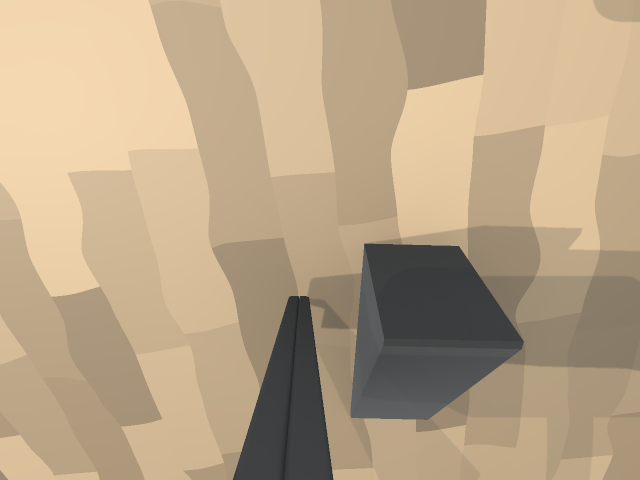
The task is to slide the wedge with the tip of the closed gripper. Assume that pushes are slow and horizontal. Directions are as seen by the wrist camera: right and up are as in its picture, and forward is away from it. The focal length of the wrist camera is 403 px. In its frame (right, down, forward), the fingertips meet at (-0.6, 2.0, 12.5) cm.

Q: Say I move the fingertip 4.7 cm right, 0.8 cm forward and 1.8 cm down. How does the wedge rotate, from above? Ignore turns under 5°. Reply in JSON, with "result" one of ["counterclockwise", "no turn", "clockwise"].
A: {"result": "counterclockwise"}

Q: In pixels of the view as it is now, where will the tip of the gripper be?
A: (441, 354)

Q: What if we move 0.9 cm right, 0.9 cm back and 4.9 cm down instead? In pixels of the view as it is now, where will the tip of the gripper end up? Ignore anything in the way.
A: (328, 478)

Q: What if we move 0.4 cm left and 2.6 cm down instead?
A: (284, 388)

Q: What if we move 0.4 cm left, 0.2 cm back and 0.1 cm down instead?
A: (285, 311)
